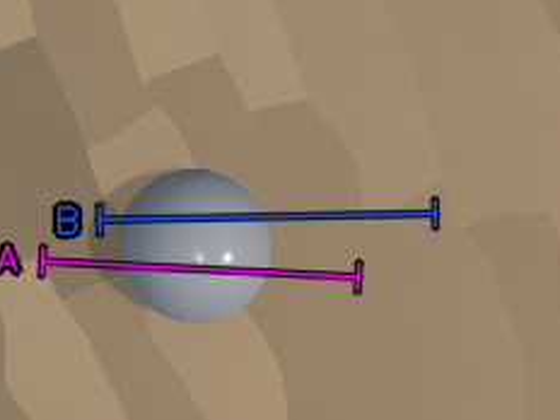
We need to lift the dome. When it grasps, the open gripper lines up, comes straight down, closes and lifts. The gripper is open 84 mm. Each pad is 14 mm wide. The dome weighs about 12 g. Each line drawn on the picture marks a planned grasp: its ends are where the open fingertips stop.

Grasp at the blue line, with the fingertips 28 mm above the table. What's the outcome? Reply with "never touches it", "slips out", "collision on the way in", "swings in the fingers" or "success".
never touches it
